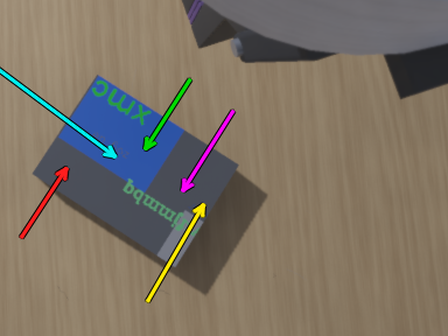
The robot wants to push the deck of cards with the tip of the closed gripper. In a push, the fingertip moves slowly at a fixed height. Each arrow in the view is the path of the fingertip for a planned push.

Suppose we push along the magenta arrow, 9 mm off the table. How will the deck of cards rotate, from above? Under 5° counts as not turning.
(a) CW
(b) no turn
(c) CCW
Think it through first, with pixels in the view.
The push goes from (232, 111) to (183, 190).
In the view, it goes mostly down.
The center of mass is at (134, 170).
The push's line passes right of the center of mass.
Pushing down, right of the center of mass, turns it clockwise.
Answer: a
